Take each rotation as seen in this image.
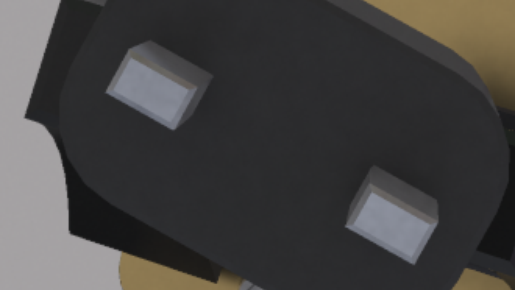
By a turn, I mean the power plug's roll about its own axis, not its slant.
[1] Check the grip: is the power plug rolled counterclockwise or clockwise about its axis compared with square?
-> Clockwise
